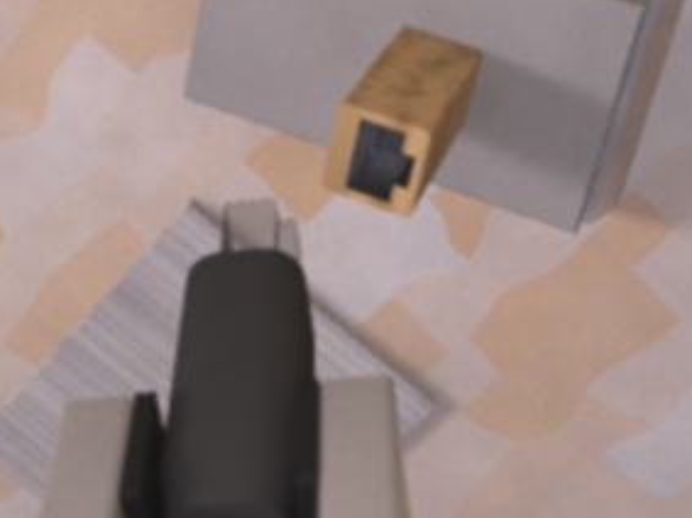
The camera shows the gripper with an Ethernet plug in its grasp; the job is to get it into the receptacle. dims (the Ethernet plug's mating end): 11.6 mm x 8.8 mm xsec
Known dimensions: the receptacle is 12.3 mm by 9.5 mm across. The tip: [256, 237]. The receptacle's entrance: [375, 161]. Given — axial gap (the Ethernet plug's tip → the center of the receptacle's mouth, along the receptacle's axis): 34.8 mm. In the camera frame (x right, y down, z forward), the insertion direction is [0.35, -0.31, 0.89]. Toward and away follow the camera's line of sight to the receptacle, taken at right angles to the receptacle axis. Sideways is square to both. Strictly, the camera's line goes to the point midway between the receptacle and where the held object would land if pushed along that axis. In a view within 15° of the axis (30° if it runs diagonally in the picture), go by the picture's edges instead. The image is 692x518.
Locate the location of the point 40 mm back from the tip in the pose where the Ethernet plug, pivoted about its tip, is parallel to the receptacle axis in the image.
[120, 415]
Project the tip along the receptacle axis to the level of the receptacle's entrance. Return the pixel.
[340, 128]
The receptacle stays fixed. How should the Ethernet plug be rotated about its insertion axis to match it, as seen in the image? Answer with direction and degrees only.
clockwise 17.5 degrees
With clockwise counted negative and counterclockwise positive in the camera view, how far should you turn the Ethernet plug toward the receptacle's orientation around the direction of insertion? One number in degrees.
-17.5°
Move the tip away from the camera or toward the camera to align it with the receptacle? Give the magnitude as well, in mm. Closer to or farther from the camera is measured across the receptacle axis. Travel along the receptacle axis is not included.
Away, 1.0 mm
